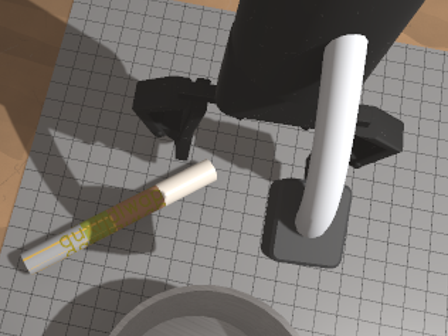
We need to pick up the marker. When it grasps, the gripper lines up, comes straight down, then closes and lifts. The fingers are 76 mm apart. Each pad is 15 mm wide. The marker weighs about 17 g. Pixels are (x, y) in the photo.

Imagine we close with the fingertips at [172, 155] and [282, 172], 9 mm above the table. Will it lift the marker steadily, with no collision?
No
